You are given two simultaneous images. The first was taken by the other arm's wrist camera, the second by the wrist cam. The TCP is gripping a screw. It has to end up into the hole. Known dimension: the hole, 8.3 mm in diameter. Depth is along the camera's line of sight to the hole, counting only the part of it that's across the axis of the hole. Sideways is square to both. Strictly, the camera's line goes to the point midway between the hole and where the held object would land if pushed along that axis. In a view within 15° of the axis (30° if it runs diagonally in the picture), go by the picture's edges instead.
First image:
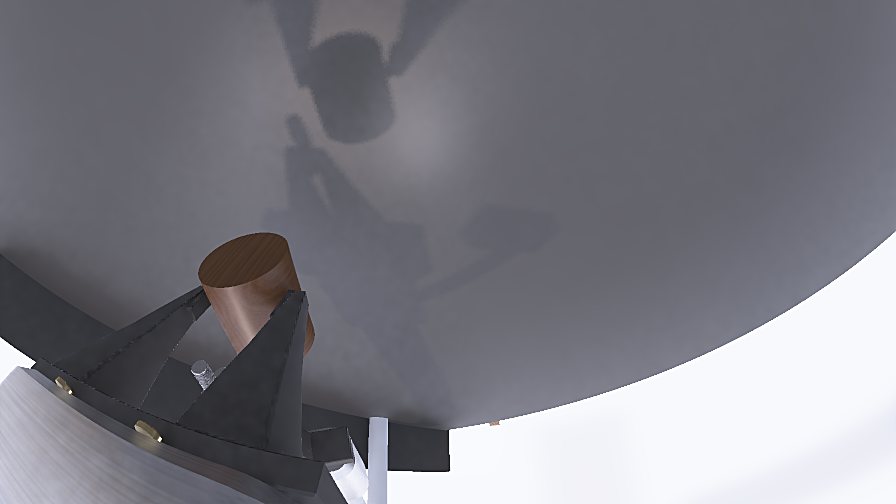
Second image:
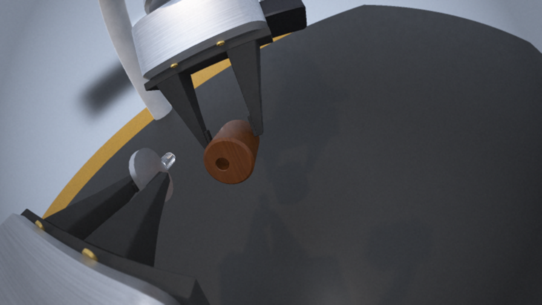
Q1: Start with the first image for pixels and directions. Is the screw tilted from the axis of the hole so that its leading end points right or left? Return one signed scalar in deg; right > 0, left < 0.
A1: 2
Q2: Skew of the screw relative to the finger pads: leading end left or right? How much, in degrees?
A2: right, 2°
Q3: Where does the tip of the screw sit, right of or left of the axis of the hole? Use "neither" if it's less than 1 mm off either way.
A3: left
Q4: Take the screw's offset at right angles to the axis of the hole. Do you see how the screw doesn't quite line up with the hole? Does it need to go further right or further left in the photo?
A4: It needs to go further right.
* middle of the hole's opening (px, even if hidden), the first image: [269, 342]
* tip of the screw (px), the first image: [199, 366]
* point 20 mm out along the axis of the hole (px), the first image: [285, 375]
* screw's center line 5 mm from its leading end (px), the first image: [204, 374]
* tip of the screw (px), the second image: [170, 157]
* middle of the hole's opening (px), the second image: [222, 164]
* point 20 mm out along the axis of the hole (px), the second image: [213, 182]
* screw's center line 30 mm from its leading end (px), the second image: [143, 184]
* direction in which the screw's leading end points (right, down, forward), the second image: [0.07, -0.42, 0.91]
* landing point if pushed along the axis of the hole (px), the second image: [172, 155]
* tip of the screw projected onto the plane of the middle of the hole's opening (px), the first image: [195, 362]
